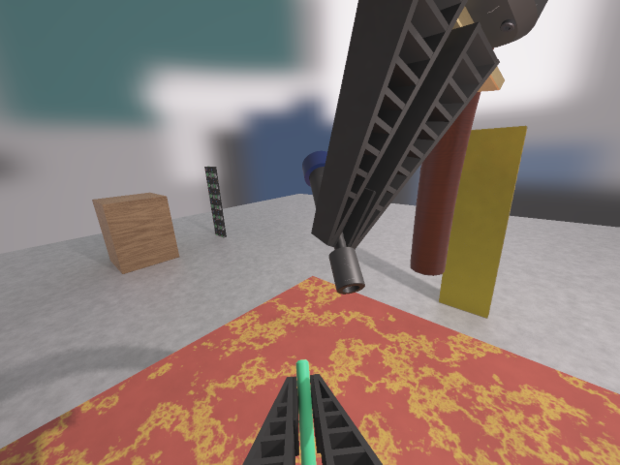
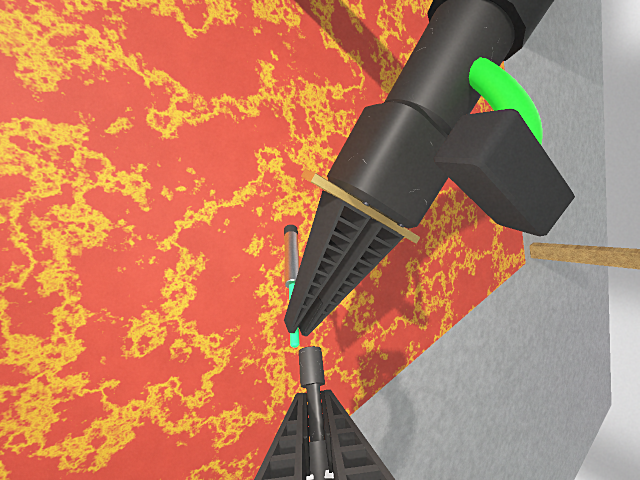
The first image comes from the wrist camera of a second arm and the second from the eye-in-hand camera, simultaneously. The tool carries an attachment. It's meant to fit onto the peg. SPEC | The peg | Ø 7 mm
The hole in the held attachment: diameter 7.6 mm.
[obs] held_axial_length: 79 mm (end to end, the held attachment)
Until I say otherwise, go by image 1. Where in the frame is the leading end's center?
(351, 289)
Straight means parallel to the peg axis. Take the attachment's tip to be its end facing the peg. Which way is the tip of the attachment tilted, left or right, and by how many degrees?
Right, 5 degrees
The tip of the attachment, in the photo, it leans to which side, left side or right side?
right
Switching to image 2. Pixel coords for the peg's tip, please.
(294, 346)
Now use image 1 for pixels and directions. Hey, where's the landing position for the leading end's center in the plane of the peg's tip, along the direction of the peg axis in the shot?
(361, 351)
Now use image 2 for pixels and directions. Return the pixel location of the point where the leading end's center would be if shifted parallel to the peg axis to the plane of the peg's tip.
(306, 309)
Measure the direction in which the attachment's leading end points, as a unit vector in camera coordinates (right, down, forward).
[-0.11, -0.78, 0.61]
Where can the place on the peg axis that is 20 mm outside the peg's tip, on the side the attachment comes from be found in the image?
(295, 374)
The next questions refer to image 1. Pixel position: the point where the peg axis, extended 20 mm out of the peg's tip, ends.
(299, 322)
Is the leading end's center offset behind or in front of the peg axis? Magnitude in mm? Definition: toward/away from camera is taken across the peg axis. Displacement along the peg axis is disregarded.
46 mm in front
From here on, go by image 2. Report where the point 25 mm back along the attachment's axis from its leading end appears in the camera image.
(314, 402)
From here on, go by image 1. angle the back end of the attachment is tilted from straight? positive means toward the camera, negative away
-5°
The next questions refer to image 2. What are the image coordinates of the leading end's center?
(309, 349)
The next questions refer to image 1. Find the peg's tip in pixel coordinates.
(302, 360)
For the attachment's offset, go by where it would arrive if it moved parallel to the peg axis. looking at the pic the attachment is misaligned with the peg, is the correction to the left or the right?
to the left
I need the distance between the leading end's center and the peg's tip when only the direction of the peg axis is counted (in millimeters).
25
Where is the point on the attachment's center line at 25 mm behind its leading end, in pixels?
(338, 240)
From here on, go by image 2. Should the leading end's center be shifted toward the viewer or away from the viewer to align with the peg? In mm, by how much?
53 mm away
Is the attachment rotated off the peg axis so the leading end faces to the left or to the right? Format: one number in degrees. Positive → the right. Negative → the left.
-1
